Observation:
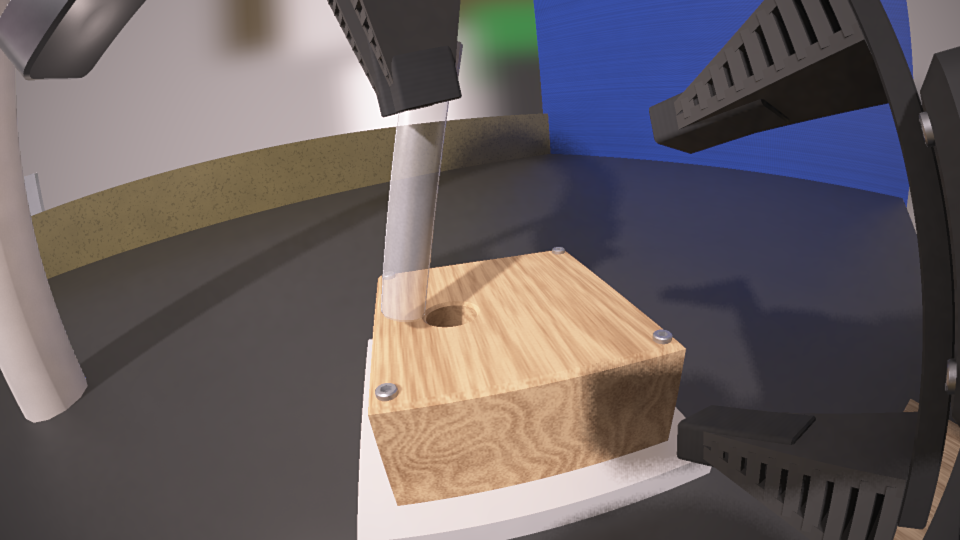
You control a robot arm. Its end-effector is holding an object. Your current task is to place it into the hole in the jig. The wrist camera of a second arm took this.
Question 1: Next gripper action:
Tilt the object's upper end 13° left and 3° towards the camera, pivoting on its tip. Move the object 16.2 mm right and 9.3 mm away from the camera. Then slide it straight in.
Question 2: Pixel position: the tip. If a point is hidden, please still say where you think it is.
(402, 314)
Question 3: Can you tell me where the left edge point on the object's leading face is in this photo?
(382, 312)
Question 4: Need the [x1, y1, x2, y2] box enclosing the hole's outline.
[425, 302, 476, 325]
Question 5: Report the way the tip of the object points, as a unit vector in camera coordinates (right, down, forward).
[-0.13, 0.96, 0.26]
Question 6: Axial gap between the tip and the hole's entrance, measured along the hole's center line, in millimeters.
6.8 mm
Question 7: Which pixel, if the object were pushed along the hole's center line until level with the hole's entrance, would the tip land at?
(406, 332)
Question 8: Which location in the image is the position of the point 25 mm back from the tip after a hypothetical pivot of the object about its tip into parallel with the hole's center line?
(390, 240)
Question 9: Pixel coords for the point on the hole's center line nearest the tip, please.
(448, 295)
